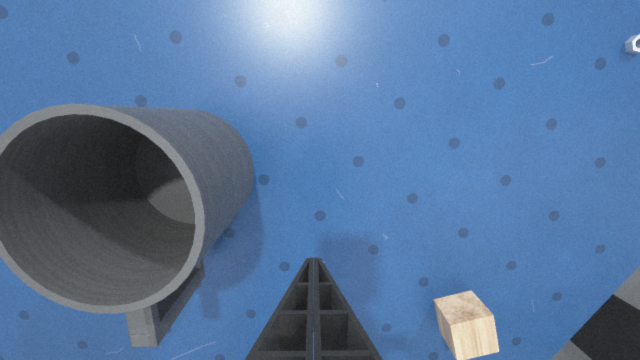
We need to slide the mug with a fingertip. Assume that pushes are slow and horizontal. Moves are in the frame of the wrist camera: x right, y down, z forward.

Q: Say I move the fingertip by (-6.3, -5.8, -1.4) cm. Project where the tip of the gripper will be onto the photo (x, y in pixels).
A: (157, 138)

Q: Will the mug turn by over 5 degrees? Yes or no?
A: Yes

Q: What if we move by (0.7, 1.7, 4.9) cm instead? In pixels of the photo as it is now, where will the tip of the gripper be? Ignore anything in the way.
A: (327, 276)

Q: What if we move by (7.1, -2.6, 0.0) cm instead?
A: (471, 214)

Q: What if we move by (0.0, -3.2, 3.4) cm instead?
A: (314, 196)

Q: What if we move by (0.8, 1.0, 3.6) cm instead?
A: (328, 270)

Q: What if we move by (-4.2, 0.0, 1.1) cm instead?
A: (228, 264)

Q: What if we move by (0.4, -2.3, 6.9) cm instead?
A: (321, 206)

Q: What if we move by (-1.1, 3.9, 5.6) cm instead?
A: (297, 307)

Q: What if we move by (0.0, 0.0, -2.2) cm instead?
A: (312, 289)
